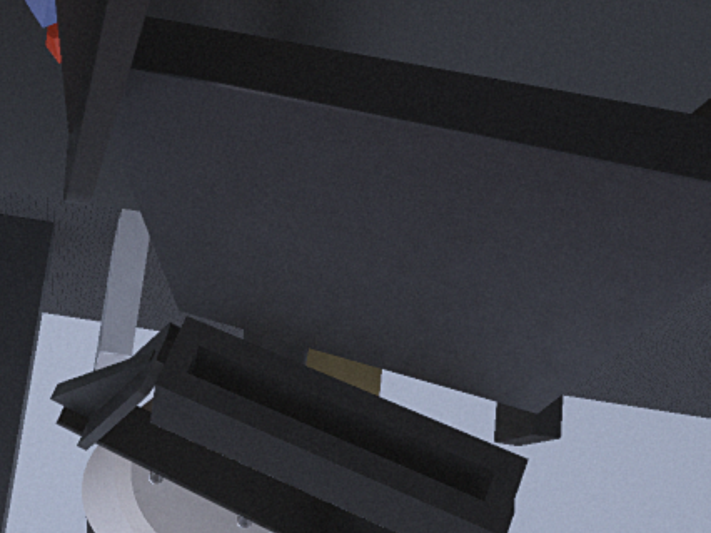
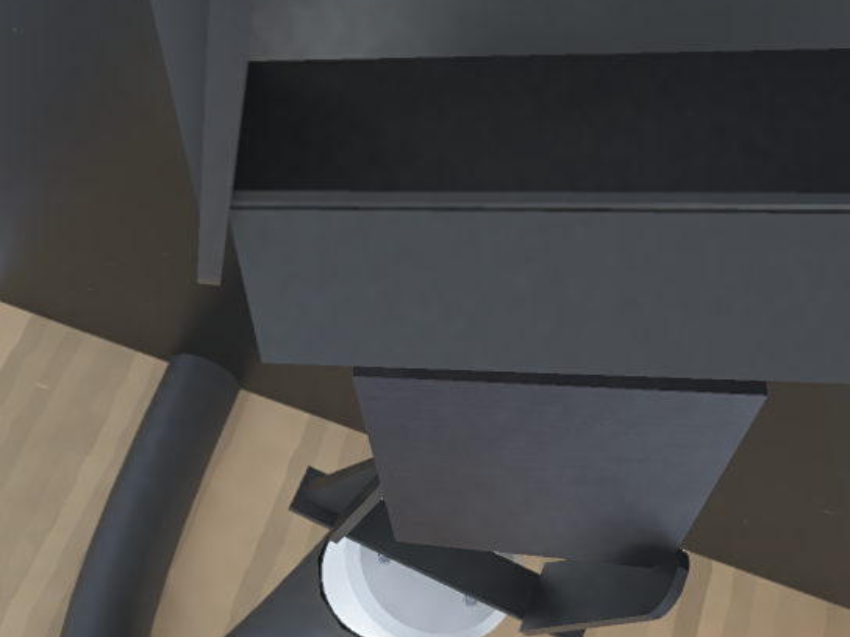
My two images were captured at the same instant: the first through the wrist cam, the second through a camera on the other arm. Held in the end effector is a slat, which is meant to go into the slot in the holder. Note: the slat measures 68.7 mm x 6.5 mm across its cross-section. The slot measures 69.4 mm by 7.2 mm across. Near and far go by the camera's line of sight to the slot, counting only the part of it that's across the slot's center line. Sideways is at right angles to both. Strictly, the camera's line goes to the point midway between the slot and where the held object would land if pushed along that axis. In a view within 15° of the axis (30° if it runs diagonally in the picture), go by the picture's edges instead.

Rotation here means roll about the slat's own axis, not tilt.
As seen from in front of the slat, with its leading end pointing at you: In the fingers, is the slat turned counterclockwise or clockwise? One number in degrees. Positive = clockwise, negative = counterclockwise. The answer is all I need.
-15
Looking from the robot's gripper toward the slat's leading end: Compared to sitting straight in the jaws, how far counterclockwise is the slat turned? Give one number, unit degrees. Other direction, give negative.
-15
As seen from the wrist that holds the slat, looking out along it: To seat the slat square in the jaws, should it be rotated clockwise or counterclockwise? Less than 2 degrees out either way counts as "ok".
Counterclockwise
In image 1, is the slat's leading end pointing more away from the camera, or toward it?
Away
